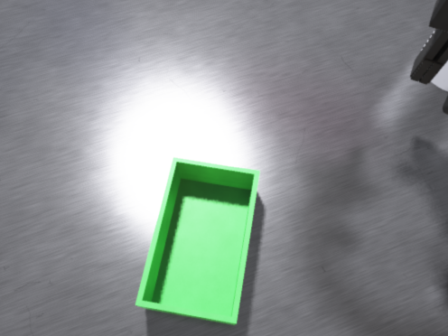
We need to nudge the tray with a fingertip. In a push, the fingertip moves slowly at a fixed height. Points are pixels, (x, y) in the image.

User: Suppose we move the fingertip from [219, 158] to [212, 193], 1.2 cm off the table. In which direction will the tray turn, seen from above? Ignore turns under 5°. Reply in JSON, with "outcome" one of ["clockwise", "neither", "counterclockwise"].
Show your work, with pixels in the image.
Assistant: In the image, it goes mostly down.
The center of mass is at [203, 240].
The push's line passes through the center of mass.
Pushing down, through the center of mass, slides it with almost no turn.
Answer: {"outcome": "neither"}
